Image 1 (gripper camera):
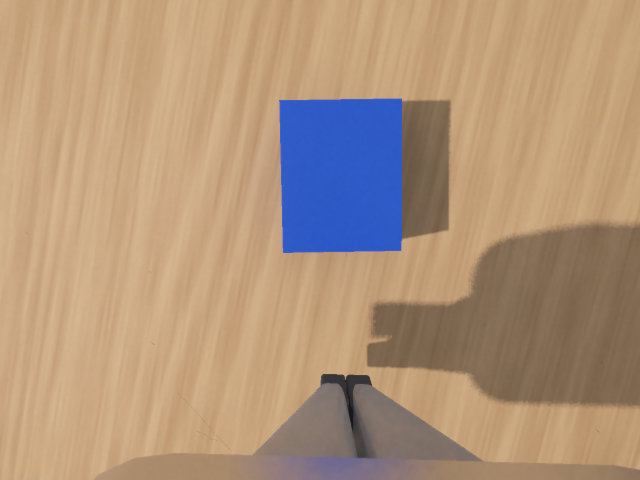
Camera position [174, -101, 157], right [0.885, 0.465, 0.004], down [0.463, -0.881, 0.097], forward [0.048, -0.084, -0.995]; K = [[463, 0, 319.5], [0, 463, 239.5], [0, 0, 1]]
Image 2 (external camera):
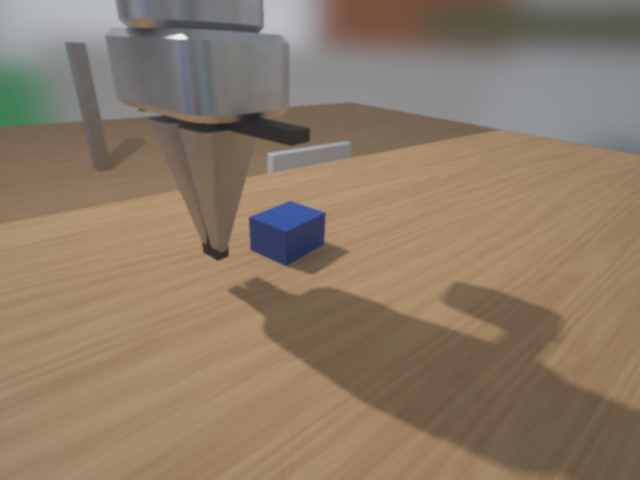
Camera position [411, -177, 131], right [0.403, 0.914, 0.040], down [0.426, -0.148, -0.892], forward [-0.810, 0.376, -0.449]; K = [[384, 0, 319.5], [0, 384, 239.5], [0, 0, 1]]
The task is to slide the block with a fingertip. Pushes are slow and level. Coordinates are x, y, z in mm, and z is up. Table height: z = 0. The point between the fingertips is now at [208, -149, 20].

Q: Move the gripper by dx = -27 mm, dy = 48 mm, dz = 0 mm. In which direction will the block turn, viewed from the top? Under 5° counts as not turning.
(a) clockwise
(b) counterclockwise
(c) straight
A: c

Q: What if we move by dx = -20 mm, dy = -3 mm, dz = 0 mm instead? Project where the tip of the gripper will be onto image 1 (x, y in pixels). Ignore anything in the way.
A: [281, 365]

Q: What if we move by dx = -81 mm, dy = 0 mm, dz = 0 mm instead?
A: [104, 265]

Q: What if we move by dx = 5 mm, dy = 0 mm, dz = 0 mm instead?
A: [359, 394]

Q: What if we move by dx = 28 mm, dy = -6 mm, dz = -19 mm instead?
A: [403, 414]
